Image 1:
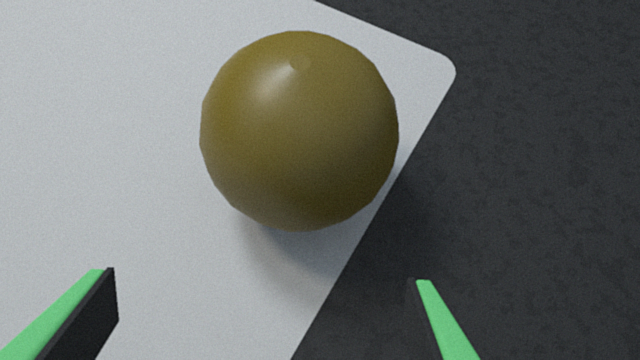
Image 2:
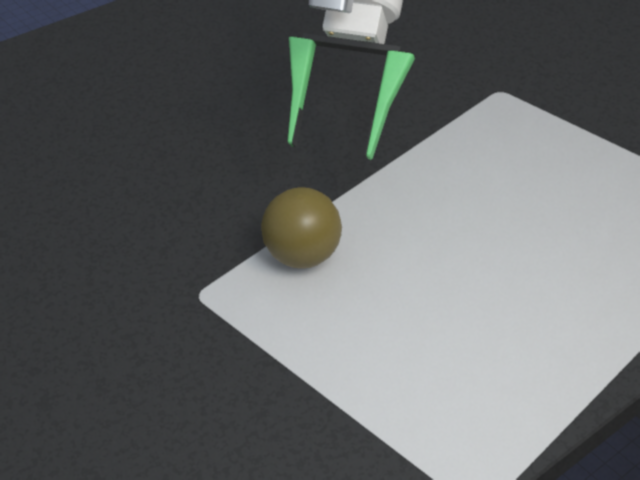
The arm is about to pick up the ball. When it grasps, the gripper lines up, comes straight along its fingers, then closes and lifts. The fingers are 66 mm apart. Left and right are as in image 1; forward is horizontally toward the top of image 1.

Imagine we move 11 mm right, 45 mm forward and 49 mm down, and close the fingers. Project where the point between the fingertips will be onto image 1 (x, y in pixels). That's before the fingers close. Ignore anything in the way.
(308, 220)

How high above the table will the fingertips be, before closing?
18 mm

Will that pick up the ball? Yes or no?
No

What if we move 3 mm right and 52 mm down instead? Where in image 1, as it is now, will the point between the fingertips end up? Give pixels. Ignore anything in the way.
(280, 350)

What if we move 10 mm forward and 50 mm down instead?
(272, 318)

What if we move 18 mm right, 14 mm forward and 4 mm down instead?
(338, 250)

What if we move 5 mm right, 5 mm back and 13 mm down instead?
(282, 336)
